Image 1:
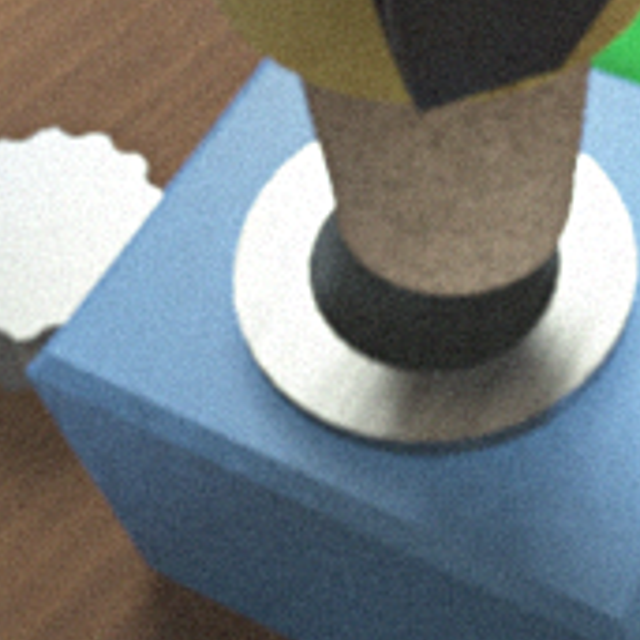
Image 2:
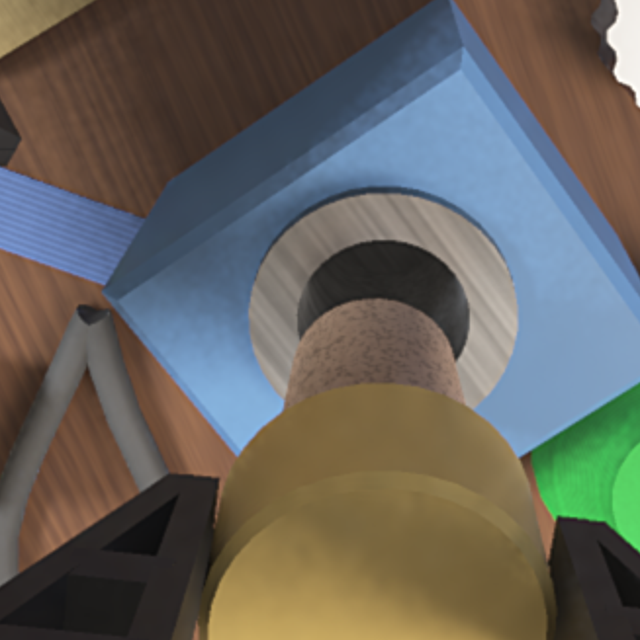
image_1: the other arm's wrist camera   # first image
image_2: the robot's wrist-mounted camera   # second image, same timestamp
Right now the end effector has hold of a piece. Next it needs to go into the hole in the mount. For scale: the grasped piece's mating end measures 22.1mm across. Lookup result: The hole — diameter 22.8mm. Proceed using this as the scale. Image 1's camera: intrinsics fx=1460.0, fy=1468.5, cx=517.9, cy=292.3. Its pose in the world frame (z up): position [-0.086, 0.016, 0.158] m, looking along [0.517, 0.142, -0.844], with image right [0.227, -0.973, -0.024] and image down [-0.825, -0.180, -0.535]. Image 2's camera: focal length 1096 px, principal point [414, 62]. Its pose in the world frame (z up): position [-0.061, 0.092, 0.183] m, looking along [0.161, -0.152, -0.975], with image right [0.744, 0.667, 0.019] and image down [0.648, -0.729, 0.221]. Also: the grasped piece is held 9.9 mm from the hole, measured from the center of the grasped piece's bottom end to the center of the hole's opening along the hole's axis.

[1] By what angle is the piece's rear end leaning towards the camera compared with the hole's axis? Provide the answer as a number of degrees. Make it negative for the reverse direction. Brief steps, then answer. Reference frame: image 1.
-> If it were straight, the piece would be seen about 36° from end-on
It's seen about 39° from end-on
Its rear end leans 39 - 36 = 3° away from the camera, so its tip points towards the camera
Answer: -3
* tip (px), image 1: [455, 193]
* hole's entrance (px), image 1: [434, 260]
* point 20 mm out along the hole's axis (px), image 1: [415, 116]
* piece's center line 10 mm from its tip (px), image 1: [449, 112]
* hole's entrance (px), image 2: [383, 320]
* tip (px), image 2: [373, 372]
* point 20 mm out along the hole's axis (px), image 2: [382, 399]
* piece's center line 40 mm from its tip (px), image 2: [378, 611]
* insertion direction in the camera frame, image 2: [-0.02, -0.22, 0.98]
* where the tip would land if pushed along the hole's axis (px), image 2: [375, 335]
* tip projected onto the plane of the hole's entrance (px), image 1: [461, 260]
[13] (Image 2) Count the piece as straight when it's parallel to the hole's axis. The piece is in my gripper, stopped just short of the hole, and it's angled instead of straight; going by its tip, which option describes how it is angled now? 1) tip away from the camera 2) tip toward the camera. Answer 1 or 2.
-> 2
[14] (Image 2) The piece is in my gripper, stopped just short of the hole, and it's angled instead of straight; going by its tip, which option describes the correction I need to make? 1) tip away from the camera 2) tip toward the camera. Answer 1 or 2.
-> 1
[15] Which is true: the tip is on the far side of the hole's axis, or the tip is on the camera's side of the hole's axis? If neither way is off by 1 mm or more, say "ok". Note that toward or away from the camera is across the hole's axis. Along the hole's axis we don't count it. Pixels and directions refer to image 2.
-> far side
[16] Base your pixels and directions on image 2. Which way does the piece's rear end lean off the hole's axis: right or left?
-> right
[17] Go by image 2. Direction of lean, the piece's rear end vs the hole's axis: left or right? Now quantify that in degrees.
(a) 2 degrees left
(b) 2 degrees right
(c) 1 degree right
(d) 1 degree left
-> b
